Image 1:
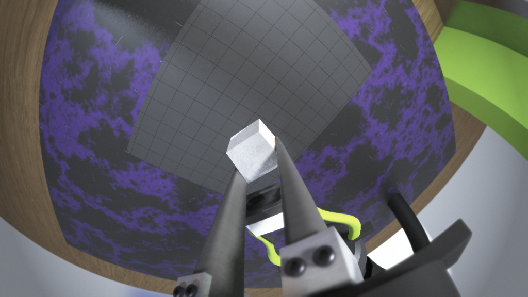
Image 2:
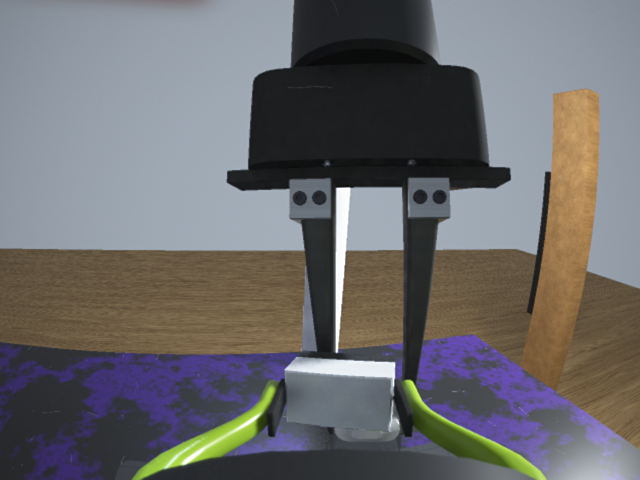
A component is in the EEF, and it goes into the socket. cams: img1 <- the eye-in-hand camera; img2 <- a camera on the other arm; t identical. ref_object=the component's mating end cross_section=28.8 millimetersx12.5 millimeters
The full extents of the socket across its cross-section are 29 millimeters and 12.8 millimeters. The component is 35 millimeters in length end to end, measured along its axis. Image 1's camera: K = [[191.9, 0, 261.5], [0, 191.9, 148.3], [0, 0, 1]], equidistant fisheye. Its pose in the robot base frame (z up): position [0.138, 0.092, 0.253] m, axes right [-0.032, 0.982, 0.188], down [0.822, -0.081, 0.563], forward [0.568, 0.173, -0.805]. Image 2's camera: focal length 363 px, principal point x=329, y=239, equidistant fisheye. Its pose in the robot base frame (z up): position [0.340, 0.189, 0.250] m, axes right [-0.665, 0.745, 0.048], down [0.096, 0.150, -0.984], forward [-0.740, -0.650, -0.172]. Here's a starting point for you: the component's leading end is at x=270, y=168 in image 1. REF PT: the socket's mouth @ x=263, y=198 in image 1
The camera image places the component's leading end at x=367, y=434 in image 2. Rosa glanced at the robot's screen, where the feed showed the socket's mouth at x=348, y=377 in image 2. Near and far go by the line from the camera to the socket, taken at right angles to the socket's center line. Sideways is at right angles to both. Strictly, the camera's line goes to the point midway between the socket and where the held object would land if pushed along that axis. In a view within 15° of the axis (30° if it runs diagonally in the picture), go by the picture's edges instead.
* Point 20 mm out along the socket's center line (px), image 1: x=248, y=178

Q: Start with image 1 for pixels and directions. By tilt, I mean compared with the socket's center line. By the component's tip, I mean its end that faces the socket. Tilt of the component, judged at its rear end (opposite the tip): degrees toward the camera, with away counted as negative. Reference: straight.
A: -6°

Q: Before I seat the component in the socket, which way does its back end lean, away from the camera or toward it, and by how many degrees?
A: Away from the camera, by 6 degrees.
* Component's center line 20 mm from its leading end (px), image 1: x=255, y=150

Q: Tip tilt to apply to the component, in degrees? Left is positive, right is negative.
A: +5°

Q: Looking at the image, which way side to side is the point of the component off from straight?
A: Right
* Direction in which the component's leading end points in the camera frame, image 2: [-0.10, -0.05, -0.99]
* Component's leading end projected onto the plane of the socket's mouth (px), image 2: x=366, y=434

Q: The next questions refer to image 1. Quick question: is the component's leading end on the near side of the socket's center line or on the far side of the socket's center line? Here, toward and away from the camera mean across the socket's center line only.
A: Far side

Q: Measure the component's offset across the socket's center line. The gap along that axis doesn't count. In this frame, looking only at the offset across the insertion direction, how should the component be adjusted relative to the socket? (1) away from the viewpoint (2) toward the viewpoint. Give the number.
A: 2
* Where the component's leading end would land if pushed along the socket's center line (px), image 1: x=271, y=169
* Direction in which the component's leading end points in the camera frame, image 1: [0.57, 0.73, 0.38]
